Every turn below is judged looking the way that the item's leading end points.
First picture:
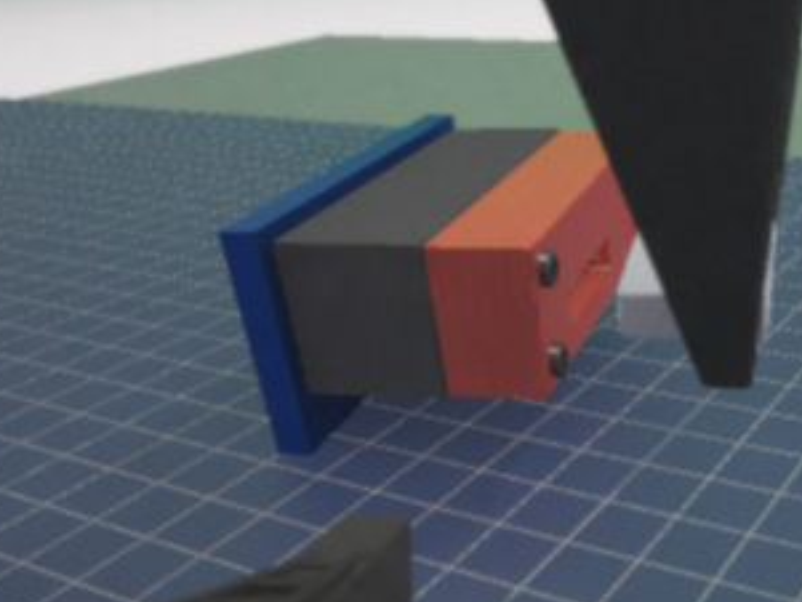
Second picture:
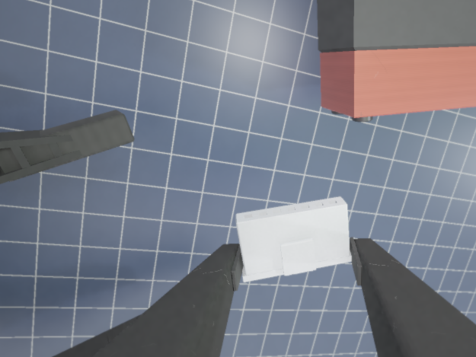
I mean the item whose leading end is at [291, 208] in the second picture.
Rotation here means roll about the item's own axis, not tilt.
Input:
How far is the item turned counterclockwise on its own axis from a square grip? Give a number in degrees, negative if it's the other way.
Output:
-10.2
